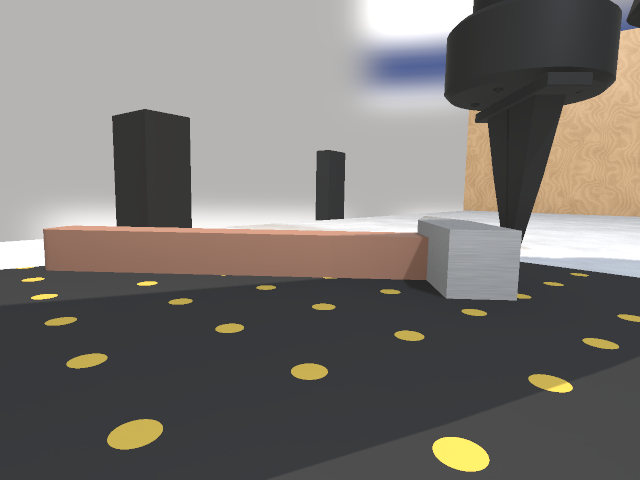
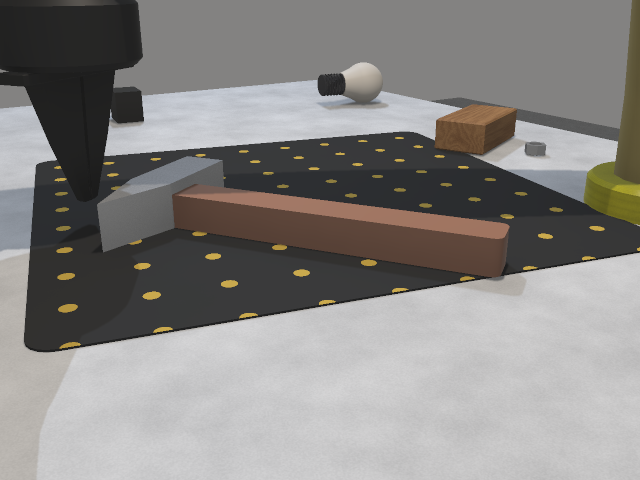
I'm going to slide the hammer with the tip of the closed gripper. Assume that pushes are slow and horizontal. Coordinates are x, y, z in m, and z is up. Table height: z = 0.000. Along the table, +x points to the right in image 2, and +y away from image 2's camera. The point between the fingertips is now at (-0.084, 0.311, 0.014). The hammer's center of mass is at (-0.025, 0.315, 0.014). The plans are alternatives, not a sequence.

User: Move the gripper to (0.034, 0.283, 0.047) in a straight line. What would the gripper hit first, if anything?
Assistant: The hammer

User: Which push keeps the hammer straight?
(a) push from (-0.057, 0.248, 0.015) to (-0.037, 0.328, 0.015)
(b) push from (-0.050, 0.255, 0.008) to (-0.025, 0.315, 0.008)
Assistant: (b)

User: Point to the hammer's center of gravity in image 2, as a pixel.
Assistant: (184, 198)

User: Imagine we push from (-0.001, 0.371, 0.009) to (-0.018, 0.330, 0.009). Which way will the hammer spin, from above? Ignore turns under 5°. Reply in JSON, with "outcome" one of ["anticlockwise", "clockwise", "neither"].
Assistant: {"outcome": "neither"}

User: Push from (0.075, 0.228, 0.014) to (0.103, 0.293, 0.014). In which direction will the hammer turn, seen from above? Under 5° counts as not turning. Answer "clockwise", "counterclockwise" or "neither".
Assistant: counterclockwise
